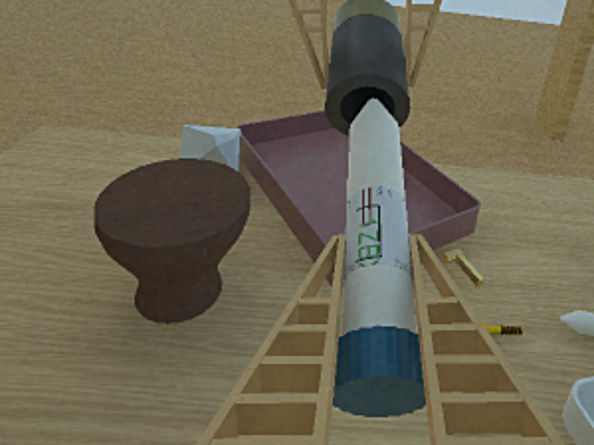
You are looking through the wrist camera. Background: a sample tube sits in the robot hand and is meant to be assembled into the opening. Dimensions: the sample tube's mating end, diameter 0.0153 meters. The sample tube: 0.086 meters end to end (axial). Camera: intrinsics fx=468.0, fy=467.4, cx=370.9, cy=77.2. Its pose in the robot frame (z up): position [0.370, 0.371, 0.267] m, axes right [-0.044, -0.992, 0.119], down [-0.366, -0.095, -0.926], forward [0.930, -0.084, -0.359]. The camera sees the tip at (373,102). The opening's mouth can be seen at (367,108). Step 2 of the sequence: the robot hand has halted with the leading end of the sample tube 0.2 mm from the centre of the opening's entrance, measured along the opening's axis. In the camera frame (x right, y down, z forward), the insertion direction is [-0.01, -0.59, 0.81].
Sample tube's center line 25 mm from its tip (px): (375,157)
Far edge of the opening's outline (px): (368,129)
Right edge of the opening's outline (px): (395,108)
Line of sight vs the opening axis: 40 degrees
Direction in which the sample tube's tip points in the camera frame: [-0.01, -0.59, 0.81]
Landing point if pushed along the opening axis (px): (373,102)
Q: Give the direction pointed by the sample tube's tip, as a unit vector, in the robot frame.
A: [0.97, 0.00, 0.26]
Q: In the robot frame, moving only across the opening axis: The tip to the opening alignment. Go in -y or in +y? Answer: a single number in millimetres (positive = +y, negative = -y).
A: 2
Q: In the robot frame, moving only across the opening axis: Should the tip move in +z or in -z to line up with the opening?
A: -z
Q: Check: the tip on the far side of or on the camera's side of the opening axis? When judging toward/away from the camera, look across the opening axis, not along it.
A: Camera's side
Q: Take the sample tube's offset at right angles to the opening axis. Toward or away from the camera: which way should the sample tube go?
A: Away from the camera
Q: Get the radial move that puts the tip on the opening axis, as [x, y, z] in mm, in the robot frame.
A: [0.7, 1.7, -2.7]
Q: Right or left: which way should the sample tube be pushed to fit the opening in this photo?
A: It should be pushed to the left.
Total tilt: 0 degrees
